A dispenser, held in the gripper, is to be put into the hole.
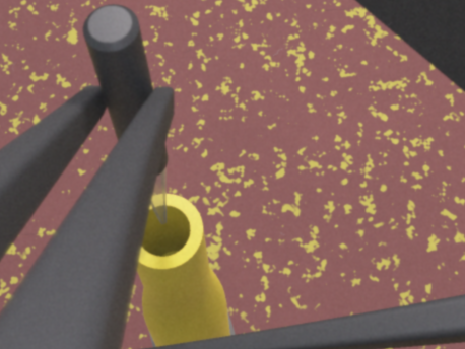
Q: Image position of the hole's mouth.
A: (163, 230)
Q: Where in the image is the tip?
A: (163, 221)
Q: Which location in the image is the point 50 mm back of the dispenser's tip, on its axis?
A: (137, 124)
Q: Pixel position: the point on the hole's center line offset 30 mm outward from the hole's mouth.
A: (149, 179)
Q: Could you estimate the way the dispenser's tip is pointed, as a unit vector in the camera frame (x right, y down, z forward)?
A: [0.05, 0.52, 0.86]
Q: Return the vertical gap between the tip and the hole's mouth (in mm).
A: 2.1 mm
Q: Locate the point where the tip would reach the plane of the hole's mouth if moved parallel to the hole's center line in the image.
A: (164, 224)
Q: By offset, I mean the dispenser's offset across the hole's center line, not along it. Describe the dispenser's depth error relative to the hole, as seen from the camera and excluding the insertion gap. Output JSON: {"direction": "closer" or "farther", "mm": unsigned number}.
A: {"direction": "farther", "mm": 1.4}
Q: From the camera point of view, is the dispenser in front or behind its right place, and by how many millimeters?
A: Behind, 1.4 mm
